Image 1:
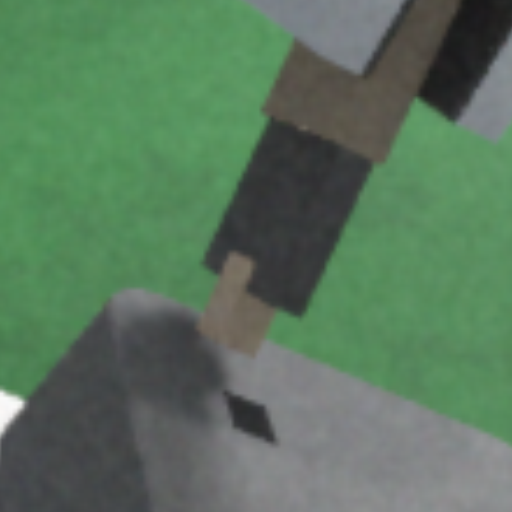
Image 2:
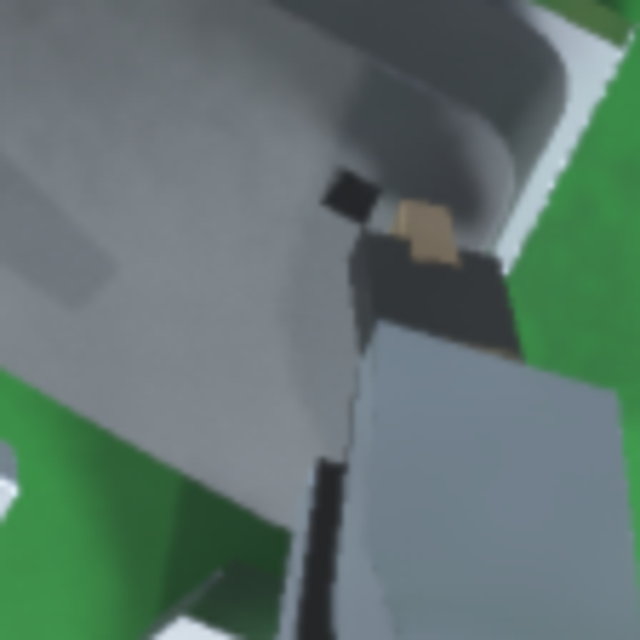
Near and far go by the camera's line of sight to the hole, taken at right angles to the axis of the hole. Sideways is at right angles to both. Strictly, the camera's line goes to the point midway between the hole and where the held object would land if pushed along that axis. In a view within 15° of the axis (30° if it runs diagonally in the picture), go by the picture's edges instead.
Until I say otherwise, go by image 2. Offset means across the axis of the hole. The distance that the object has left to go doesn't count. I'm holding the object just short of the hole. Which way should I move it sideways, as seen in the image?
Left.
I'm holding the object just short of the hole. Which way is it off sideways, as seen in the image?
Right.
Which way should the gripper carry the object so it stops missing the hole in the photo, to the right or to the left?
It should carry it to the left.
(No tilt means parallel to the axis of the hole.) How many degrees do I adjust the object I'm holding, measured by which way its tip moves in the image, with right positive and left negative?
27°
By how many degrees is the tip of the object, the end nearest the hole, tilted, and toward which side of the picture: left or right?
27° to the left
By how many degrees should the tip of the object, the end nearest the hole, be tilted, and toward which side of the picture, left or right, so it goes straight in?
27° to the right
